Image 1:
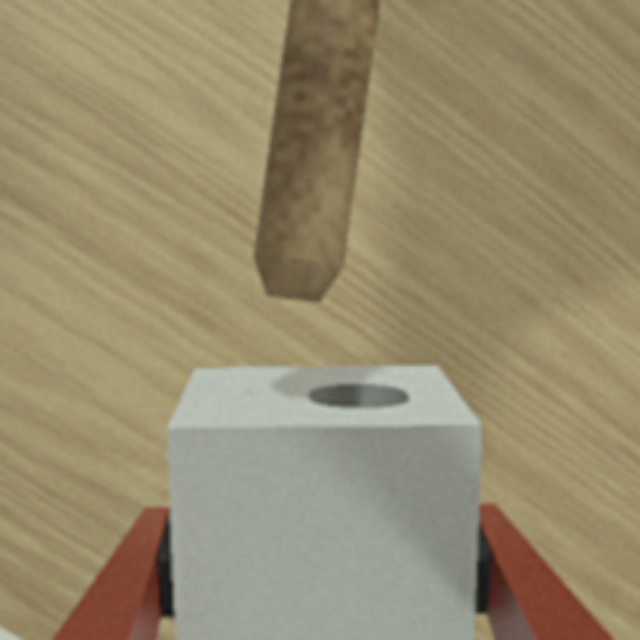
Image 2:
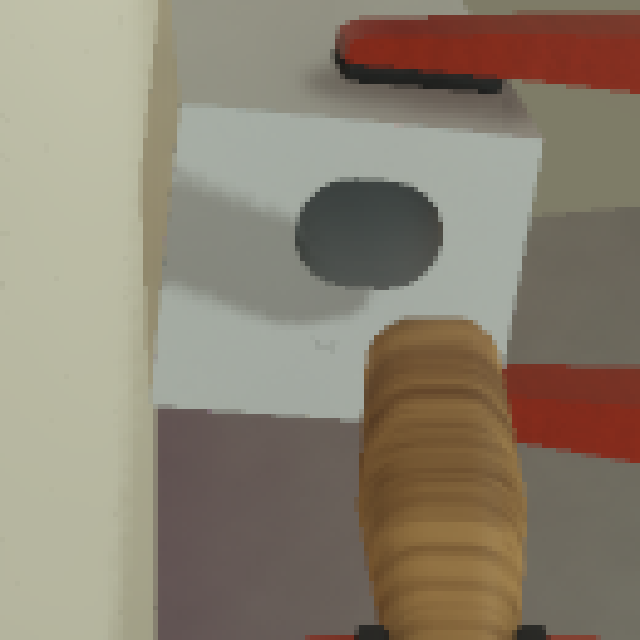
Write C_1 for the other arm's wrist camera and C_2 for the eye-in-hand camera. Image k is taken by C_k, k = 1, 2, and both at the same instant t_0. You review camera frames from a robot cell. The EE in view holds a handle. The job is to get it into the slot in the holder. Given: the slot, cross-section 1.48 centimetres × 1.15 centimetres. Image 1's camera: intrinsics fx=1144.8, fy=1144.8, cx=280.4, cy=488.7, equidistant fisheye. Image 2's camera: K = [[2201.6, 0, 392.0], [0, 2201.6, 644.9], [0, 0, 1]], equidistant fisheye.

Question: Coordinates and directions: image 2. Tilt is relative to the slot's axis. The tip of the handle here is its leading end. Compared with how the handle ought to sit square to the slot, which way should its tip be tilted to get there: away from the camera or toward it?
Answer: Toward it
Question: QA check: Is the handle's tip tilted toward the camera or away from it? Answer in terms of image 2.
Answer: The tip is tilted 11° away from the camera.
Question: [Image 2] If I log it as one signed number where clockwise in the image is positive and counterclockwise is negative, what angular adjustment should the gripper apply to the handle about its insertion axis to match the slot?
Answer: 7°
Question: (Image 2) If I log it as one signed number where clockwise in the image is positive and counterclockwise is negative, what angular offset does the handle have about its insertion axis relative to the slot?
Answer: -7°
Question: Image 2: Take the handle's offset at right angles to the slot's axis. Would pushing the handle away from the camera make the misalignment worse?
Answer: Yes
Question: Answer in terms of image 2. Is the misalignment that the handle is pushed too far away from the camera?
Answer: Yes
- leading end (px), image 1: (292, 298)
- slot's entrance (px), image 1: (358, 395)
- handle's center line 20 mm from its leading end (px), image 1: (318, 118)
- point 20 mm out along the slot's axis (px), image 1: (358, 221)
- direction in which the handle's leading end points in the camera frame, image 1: [-0.14, 0.98, 0.13]
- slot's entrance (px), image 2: (369, 234)
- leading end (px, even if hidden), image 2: (432, 355)
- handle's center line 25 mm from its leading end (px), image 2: (437, 425)
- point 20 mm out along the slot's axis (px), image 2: (392, 310)
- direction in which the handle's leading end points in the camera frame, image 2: [0.00, -0.37, 0.93]
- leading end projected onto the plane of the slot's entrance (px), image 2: (417, 308)
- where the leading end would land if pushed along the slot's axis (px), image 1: (294, 406)
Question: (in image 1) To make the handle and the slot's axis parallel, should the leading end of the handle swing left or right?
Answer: right
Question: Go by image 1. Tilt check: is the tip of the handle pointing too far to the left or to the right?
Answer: left
